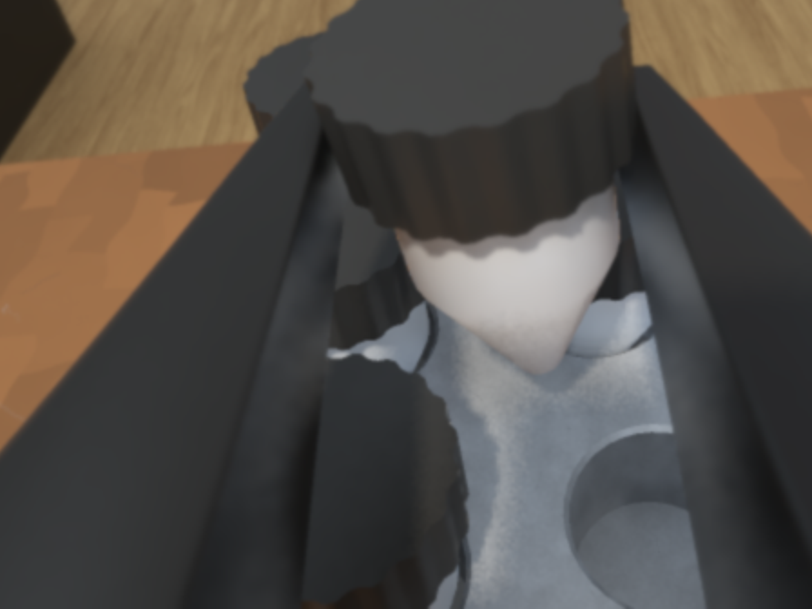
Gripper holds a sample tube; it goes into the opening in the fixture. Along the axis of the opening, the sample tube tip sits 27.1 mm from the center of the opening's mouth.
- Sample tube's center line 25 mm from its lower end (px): [513, 243]
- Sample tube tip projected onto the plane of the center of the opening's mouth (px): [546, 449]
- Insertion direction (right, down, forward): [0.07, 0.77, 0.64]
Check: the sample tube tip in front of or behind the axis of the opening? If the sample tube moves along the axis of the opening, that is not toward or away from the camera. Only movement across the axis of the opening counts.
Behind
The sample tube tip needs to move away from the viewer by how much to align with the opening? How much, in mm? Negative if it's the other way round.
-10.5
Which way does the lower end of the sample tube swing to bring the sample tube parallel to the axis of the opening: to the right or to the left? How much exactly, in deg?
5° left
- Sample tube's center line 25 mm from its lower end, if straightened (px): [530, 241]
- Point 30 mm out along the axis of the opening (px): [675, 408]
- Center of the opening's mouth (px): [664, 513]
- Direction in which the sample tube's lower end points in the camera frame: [0.17, 0.75, 0.63]
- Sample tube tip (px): [539, 354]
